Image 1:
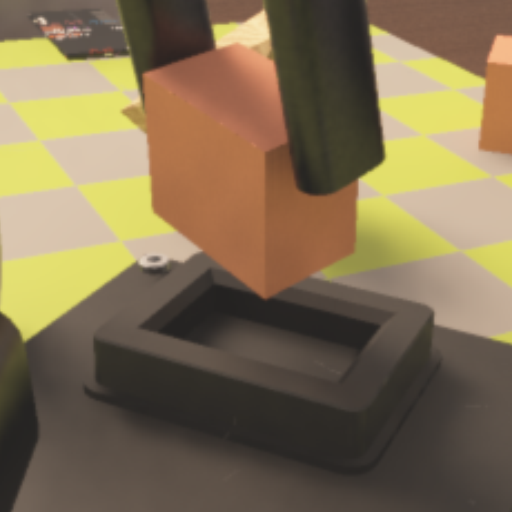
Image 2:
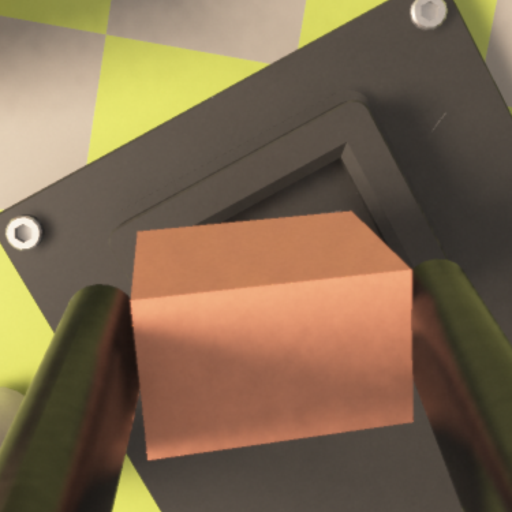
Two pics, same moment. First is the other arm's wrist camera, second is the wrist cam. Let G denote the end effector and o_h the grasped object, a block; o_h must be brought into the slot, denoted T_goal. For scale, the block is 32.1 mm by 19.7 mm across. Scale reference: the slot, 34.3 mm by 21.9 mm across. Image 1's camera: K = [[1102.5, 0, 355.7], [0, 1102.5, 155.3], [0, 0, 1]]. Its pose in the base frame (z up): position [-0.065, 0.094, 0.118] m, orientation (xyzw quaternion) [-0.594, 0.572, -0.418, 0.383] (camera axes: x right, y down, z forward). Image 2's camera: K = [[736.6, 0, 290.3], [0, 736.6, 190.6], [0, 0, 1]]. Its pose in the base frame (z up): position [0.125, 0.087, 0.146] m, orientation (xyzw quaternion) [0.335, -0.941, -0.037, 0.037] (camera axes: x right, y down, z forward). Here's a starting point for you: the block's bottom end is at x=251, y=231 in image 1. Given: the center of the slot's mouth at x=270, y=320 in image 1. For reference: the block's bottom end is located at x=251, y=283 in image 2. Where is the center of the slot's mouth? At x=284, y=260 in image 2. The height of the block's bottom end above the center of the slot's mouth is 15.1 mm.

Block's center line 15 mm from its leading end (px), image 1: x=250, y=158
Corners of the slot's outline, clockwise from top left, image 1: x=153, y=325, x=214, y=273, x=382, y=315, x=335, y=374
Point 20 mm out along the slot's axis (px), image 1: x=273, y=216
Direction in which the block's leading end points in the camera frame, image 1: [-0.04, 0.85, 0.52]
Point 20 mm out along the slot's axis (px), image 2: x=289, y=286
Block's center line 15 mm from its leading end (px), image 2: x=264, y=322
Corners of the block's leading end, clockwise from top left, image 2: x=137, y=231, x=351, y=211, x=355, y=331, x=150, y=356
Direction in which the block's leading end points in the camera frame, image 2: [-0.17, -0.22, 0.96]
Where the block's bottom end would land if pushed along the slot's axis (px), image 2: x=251, y=264
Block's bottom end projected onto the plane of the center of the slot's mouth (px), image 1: x=249, y=307
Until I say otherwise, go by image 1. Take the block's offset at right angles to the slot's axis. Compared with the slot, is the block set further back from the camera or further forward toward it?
Further back
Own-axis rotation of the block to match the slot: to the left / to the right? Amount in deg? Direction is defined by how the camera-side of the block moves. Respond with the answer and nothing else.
25 degrees right
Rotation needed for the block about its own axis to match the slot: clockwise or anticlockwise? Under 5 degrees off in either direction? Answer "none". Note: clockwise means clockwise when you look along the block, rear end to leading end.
Anticlockwise
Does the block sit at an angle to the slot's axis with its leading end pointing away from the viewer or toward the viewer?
Away
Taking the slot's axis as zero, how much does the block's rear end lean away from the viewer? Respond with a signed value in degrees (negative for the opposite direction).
-10
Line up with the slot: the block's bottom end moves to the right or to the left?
Right
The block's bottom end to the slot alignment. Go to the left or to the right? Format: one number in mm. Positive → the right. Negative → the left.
3.8
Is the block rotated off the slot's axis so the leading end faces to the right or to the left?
Right
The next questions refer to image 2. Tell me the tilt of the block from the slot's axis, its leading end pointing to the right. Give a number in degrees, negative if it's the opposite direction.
-7
